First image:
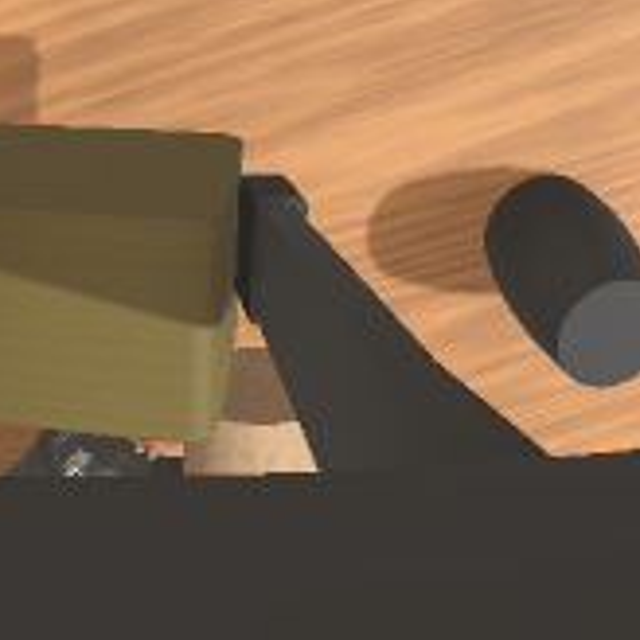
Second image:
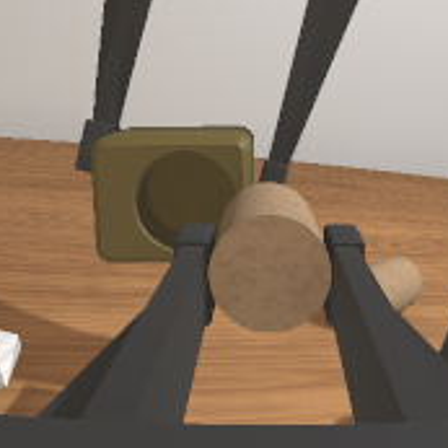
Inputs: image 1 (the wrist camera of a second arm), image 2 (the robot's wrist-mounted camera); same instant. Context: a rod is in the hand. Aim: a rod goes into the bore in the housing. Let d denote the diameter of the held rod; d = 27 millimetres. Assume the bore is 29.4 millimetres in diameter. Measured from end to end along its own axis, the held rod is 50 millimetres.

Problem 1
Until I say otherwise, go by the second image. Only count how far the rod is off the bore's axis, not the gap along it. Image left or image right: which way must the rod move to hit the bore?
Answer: Image left

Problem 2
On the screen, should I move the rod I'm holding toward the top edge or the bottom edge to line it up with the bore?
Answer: top

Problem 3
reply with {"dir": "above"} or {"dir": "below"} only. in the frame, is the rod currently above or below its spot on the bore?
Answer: {"dir": "below"}
